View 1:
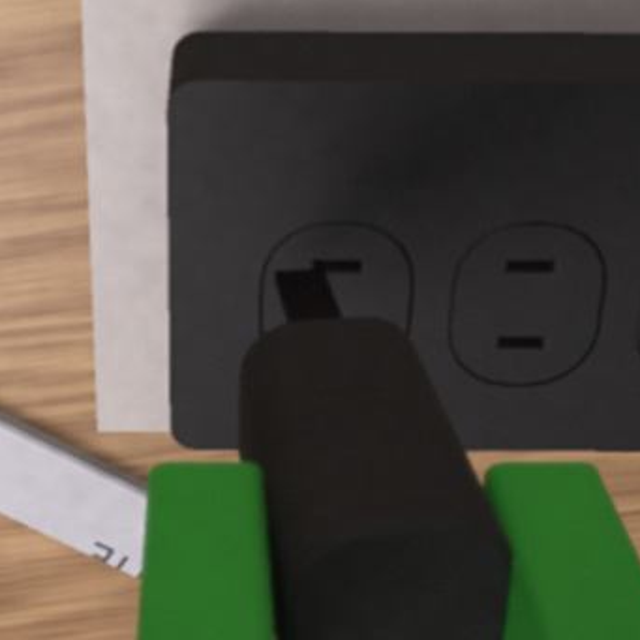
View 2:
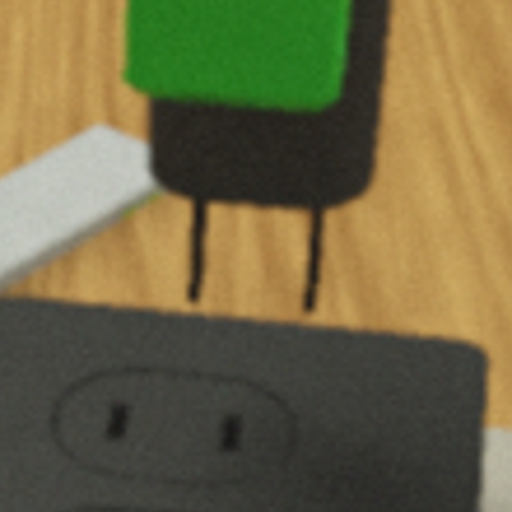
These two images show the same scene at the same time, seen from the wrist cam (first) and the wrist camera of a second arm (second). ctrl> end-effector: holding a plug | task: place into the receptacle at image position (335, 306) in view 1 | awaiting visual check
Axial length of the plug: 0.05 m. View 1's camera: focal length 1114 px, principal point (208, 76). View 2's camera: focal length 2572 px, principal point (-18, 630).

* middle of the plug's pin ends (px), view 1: (296, 315)
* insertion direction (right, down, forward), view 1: [0.00, -0.35, 0.94]
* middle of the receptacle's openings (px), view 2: (174, 425)
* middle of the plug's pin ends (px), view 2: (253, 293)
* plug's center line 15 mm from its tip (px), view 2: (260, 181)
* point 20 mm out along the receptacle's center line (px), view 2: (182, 272)
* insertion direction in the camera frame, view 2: [0.00, 0.77, 0.63]
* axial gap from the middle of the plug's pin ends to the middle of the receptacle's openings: 14.0 mm
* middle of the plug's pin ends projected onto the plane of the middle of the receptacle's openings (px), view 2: (245, 398)
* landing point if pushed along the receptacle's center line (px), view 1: (289, 261)
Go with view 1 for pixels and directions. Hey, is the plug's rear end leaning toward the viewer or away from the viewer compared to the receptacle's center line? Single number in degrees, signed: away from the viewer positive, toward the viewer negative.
1
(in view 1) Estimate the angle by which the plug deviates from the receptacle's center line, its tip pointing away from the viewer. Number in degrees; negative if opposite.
-1
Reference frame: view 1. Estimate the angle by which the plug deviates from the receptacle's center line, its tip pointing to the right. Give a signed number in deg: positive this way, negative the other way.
-6
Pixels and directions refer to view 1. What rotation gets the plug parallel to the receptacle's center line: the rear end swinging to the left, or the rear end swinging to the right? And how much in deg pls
6° left
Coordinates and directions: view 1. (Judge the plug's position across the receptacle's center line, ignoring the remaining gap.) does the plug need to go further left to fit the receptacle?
no
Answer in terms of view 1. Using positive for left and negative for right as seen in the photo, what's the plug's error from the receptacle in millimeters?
+5.5 mm
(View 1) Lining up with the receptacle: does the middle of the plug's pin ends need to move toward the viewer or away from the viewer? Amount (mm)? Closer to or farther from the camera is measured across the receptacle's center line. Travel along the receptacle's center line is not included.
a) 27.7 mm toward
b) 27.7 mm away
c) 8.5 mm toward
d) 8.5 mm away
d
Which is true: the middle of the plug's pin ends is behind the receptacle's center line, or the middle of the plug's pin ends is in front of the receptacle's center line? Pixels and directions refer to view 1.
in front
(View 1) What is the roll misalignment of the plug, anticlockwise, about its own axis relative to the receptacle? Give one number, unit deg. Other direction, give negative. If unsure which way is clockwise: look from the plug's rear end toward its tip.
0
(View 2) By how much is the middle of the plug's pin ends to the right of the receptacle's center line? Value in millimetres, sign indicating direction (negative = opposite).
7.8
